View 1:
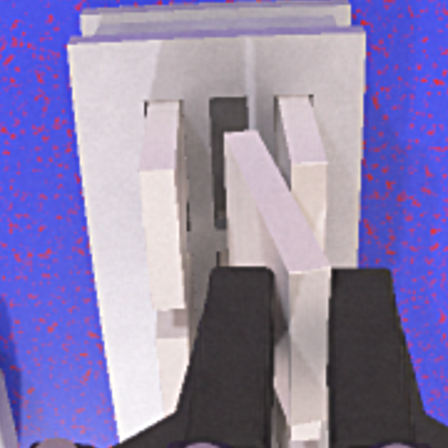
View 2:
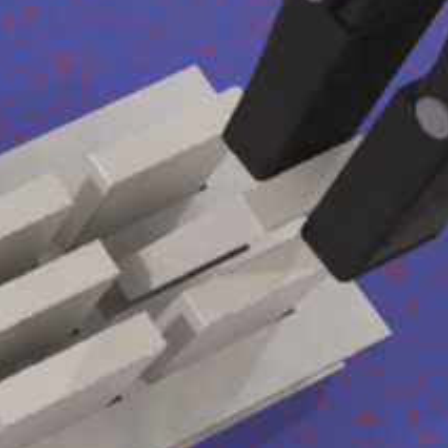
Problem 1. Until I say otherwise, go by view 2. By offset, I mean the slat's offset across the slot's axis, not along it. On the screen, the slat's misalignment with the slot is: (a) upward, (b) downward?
(b) downward
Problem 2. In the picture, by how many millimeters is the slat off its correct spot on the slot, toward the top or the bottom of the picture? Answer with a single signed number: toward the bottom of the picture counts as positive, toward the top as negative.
+1.8 mm
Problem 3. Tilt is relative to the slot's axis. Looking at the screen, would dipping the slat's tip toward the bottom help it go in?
Yes
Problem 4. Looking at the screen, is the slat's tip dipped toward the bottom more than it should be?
No
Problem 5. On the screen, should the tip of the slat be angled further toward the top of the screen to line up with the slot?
No
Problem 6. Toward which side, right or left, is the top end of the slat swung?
right
